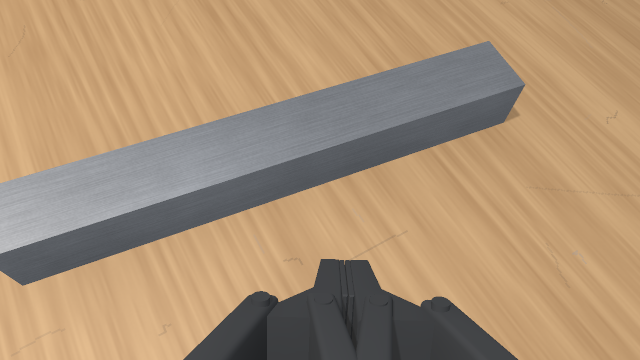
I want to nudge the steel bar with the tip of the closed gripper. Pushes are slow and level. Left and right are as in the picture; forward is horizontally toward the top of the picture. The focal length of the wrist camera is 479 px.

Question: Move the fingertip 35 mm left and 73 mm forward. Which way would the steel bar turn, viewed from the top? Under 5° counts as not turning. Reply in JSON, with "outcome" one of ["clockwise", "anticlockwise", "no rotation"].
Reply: {"outcome": "clockwise"}

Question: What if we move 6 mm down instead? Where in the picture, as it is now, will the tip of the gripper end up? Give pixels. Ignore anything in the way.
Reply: (341, 298)

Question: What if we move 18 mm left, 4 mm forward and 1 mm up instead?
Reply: (283, 277)
